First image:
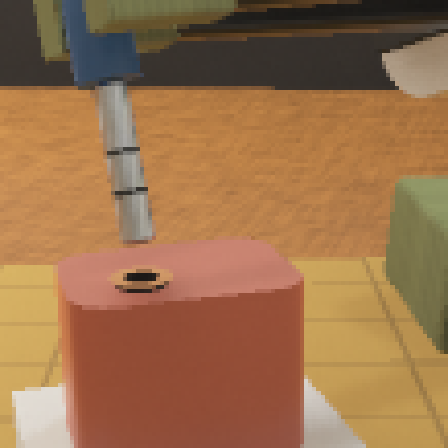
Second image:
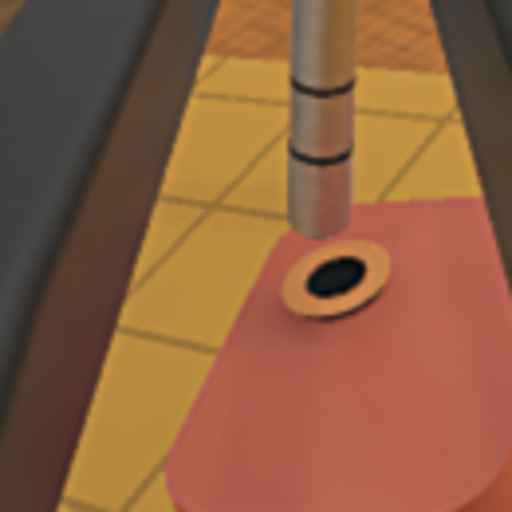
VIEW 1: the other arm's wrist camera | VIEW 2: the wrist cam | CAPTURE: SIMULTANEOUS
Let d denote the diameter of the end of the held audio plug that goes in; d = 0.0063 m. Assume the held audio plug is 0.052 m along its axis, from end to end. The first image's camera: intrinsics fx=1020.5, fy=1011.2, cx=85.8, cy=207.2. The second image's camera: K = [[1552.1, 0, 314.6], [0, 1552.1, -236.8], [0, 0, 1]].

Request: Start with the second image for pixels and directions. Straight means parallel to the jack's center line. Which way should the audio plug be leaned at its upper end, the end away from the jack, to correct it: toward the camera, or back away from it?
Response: Back away from it

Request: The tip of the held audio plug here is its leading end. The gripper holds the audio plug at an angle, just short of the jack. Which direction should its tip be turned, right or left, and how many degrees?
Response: Right, 17 degrees

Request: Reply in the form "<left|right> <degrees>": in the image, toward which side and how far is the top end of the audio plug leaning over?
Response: right 17
